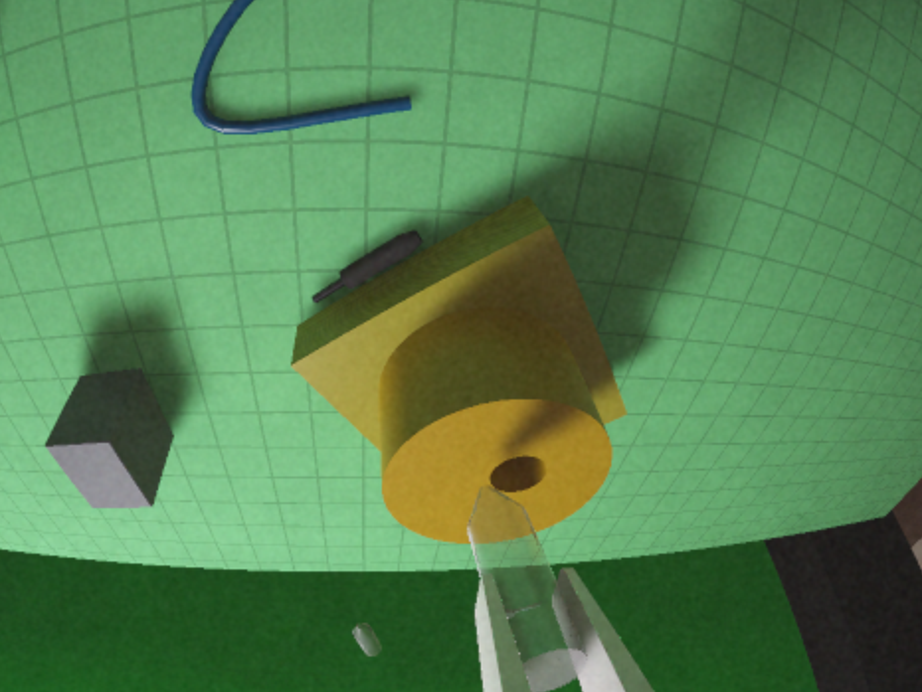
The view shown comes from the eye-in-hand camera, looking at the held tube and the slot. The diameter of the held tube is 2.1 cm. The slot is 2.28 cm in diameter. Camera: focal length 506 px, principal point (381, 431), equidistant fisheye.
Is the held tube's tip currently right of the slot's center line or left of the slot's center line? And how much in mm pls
left, 13.3 mm

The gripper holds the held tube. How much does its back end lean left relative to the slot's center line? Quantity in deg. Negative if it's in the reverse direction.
-7

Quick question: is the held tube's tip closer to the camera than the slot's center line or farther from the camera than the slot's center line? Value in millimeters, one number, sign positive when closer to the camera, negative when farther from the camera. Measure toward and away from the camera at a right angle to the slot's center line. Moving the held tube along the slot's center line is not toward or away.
9.0

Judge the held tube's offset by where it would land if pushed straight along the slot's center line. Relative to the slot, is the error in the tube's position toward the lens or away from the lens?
Toward the lens

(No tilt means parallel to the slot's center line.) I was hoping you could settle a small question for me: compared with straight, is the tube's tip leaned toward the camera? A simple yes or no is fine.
No
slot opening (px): (518, 474)
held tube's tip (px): (485, 490)
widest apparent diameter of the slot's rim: 58 px
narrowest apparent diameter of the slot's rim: 34 px
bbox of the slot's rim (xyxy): [489, 456, 546, 492]
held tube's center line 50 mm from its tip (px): (522, 594)
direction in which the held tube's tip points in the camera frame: [-0.06, -0.51, 0.86]
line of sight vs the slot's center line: 55 degrees
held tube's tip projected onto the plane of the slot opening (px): (481, 469)
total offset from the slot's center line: 16.1 mm
